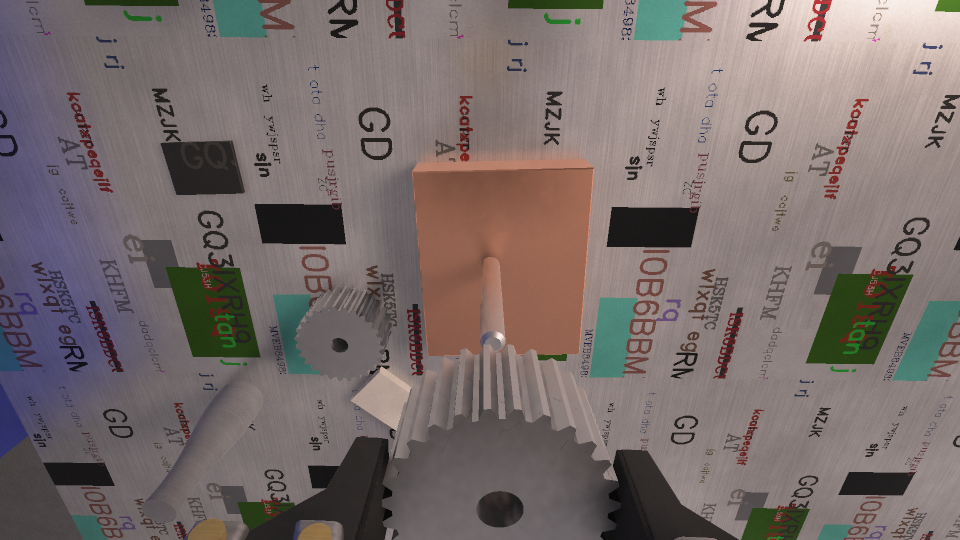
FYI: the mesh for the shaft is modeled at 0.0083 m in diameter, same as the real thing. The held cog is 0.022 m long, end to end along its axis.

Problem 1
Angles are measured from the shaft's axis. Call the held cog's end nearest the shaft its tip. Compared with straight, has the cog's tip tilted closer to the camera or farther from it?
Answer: Farther from the camera.

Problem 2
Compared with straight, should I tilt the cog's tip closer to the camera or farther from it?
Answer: Closer to the camera.

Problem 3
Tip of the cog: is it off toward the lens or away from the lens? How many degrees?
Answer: Away from the lens, 5°

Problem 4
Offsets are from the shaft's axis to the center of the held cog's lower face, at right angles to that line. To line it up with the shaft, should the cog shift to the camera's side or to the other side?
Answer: the other side

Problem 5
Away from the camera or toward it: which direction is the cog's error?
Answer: Toward the camera.
